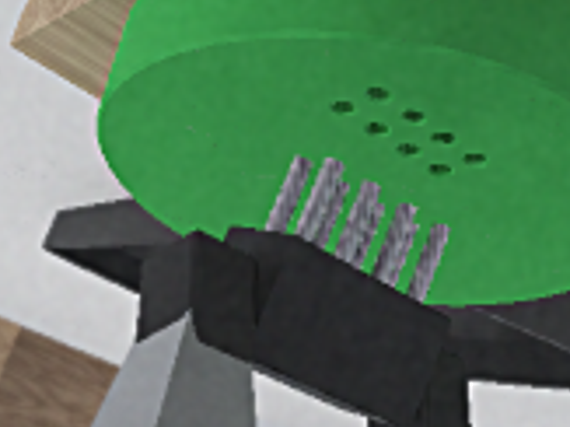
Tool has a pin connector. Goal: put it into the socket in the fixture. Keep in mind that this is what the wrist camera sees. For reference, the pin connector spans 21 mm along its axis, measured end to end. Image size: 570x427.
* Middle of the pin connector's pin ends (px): (374,194)
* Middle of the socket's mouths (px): (411,135)
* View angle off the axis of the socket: 61 deg
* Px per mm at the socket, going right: 9.5
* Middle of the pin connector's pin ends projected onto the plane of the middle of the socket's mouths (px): (387,119)
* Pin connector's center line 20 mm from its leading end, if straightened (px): (340,382)
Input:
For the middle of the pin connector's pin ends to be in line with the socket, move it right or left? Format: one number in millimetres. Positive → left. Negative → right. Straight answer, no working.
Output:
-2.8
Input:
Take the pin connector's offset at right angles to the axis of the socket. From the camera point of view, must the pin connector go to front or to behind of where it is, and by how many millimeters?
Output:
To behind, 2.4 mm
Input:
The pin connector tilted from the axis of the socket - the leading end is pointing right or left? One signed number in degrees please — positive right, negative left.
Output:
12
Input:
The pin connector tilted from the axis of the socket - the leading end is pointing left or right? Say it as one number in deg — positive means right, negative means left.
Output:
12
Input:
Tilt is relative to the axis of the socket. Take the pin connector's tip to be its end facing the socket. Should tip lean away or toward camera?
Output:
away
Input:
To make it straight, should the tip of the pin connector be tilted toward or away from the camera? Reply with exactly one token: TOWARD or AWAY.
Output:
AWAY
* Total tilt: 17 deg
